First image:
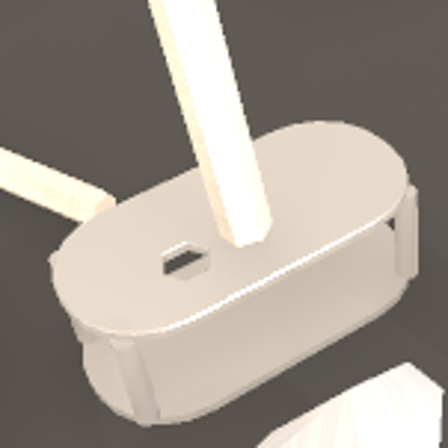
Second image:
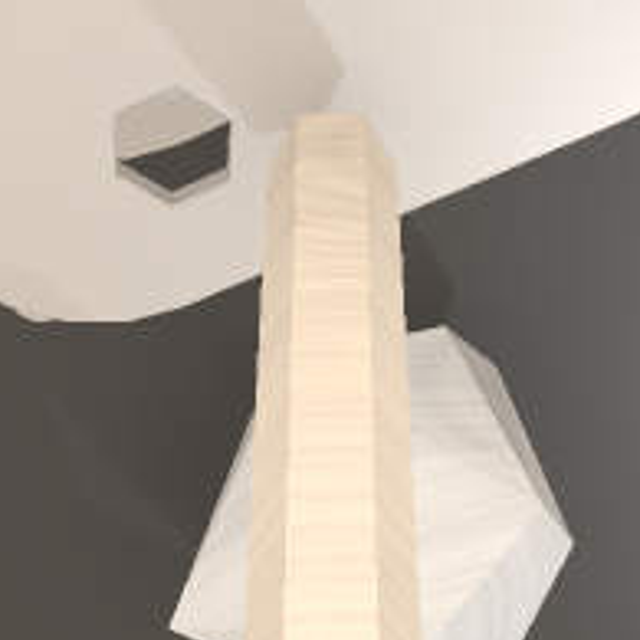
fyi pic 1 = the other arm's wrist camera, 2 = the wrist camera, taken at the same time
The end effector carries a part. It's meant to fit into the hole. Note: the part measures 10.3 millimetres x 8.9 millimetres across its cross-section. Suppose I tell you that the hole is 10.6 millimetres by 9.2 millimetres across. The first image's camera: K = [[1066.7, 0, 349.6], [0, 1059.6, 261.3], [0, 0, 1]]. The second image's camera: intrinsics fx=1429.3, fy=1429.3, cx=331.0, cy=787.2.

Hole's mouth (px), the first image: x=186, y=261
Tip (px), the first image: x=247, y=231
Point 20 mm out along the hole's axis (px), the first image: x=167, y=183
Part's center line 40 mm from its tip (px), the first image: x=197, y=56
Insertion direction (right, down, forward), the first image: [0.06, 0.71, 0.70]
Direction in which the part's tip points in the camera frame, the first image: [0.15, 0.73, 0.67]
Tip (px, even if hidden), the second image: x=332, y=163
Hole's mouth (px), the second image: x=173, y=149
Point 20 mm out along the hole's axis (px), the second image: x=177, y=307
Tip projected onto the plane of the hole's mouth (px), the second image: x=328, y=134
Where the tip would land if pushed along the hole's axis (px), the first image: x=249, y=246
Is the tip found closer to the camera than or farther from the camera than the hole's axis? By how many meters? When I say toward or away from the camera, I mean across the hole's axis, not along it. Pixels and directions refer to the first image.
Farther, 0.0005 m
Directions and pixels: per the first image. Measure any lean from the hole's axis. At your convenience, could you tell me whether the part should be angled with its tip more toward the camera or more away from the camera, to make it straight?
Away
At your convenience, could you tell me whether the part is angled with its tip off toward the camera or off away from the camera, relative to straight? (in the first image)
Toward
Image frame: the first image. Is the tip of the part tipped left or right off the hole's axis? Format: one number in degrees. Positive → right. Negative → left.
4.4
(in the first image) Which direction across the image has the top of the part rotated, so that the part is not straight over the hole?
Left
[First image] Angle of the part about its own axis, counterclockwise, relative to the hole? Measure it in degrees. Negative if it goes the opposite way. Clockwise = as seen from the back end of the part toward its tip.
-22.2
